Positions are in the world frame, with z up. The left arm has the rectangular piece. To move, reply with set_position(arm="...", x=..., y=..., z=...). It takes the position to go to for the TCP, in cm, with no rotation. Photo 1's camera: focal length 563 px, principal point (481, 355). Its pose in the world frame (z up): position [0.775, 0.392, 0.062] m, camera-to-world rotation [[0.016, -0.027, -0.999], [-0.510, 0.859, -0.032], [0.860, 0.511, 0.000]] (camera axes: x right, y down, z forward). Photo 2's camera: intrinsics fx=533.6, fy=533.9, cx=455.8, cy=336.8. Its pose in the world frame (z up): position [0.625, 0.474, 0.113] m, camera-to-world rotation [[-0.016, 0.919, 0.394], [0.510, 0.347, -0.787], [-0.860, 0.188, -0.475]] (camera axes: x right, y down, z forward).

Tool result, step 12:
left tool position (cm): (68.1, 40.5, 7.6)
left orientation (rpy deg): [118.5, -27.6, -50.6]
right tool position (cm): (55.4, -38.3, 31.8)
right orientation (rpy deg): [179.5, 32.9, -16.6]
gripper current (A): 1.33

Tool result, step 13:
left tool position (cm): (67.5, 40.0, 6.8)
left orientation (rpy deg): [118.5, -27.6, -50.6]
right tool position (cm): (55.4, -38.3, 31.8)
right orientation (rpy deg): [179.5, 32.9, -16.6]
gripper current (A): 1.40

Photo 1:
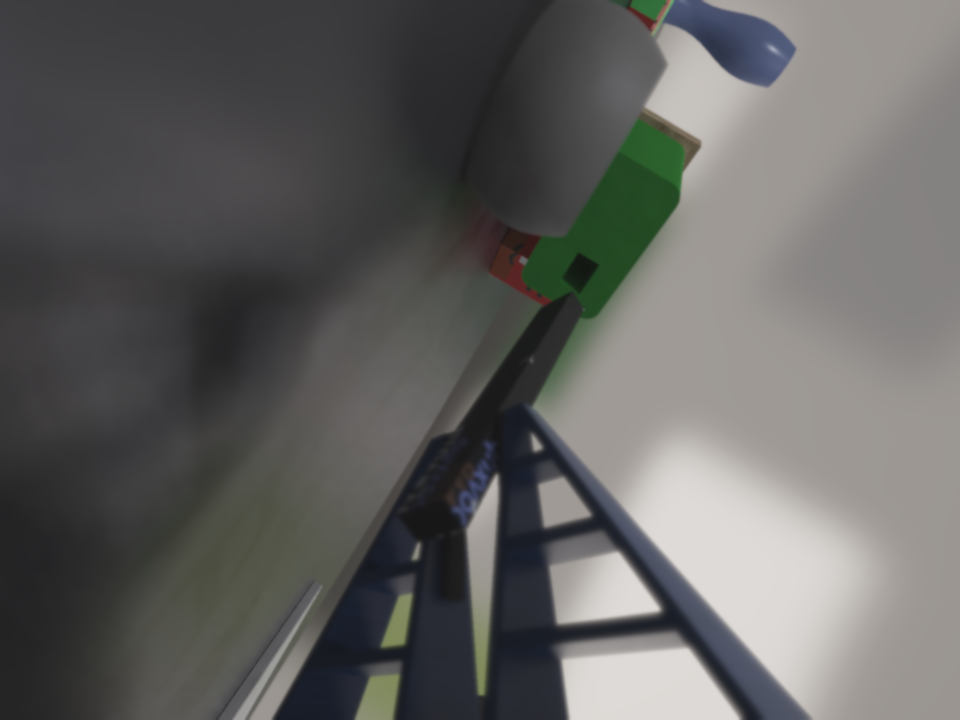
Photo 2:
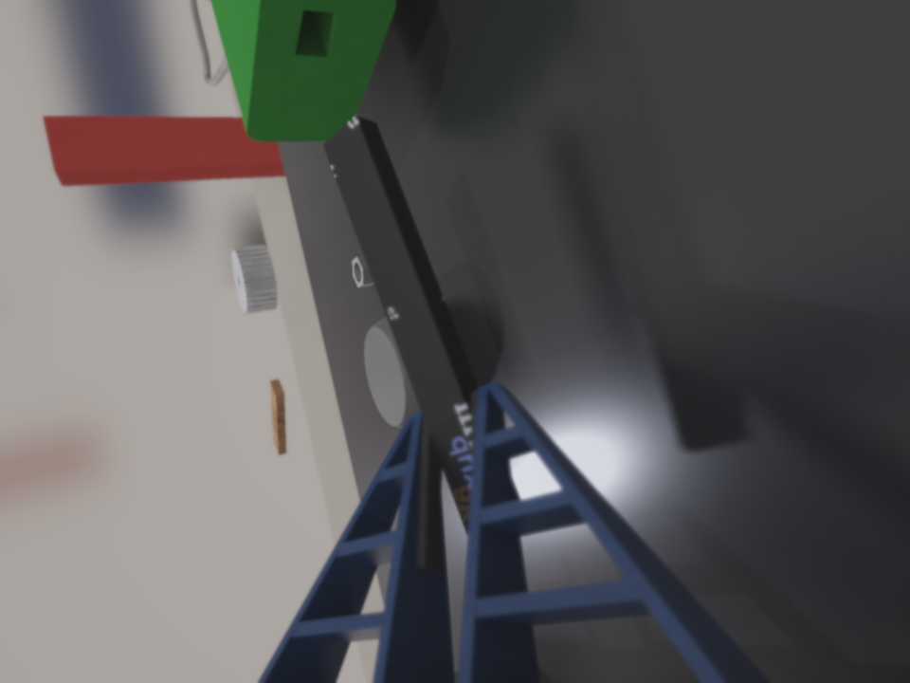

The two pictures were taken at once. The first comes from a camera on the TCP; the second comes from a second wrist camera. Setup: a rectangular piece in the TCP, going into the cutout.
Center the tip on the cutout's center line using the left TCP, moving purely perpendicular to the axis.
set_position(arm="left", x=67.5, y=40.0, z=6.9)
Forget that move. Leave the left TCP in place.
set_position(arm="left", x=67.5, y=40.0, z=6.8)
